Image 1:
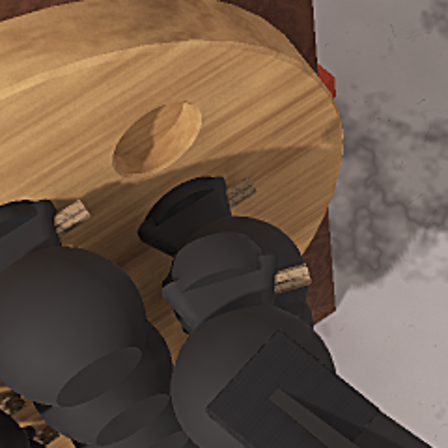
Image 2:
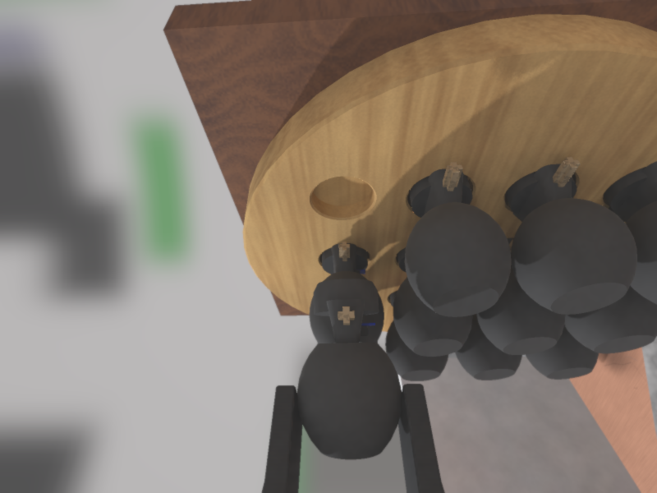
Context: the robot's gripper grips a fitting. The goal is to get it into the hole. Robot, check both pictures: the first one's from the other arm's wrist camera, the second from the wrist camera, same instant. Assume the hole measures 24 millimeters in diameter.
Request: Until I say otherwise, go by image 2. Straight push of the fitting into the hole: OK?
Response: No. Tilt the fitting's rear end 18° toward the viewer, pivoting on its leading end. Move the fitting 6 mm toward the viewer. Then guide it straight in.
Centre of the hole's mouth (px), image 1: (157, 141)
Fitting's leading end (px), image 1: (213, 252)
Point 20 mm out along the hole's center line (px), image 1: (203, 201)
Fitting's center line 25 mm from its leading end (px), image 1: (242, 347)
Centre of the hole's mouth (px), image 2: (342, 199)
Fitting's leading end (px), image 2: (345, 283)
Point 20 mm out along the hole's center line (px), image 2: (344, 243)
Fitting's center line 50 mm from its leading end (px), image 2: (351, 447)
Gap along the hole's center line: 33 mm
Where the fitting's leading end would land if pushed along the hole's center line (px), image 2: (342, 209)
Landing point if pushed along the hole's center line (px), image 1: (138, 152)
